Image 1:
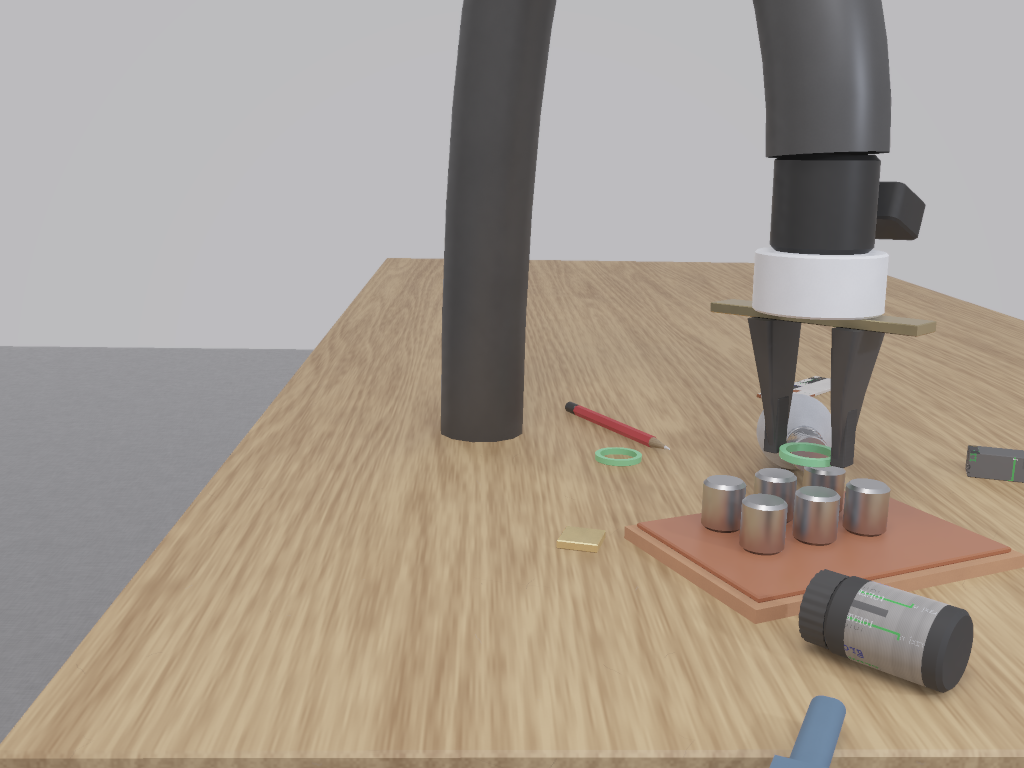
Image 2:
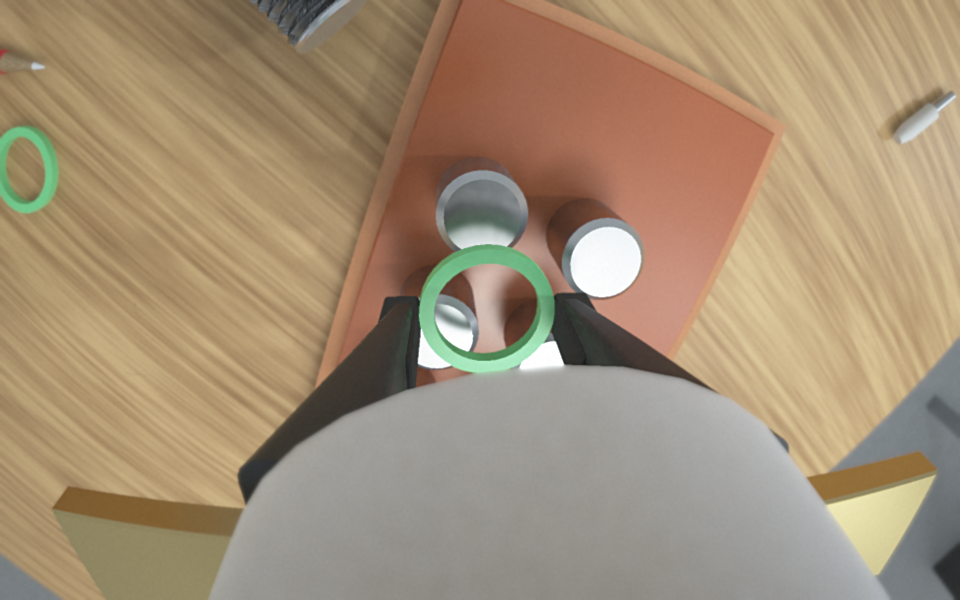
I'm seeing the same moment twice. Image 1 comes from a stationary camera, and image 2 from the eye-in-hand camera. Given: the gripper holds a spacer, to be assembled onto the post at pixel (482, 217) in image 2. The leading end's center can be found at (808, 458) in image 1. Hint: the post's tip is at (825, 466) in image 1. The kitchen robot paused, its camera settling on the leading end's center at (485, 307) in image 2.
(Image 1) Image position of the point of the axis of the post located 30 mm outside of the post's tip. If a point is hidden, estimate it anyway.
(829, 417)
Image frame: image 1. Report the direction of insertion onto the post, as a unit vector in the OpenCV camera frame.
[-0.02, 0.97, 0.22]
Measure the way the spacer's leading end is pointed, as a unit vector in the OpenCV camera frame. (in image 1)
[-0.03, 0.97, 0.25]
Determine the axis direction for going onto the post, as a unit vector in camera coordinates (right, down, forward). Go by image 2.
[-0.04, -0.39, 0.92]
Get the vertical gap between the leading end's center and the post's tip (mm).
9.4 mm
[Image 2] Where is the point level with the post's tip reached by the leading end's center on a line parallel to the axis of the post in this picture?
(483, 292)
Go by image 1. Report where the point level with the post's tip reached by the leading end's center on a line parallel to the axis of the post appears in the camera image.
(807, 473)
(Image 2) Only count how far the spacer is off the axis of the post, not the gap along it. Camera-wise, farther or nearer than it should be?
Farther
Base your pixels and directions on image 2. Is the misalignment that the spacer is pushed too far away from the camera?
Yes
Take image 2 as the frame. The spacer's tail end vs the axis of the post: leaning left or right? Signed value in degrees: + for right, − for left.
+1
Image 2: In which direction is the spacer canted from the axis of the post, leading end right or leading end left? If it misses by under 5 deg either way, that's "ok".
ok
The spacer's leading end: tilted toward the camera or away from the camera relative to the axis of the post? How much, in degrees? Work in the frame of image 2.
Toward, 1 deg
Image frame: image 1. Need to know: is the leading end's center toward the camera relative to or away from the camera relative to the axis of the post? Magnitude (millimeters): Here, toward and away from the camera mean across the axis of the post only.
Toward, 18.8 mm
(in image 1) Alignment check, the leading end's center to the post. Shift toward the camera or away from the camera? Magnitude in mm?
Away, 18.8 mm
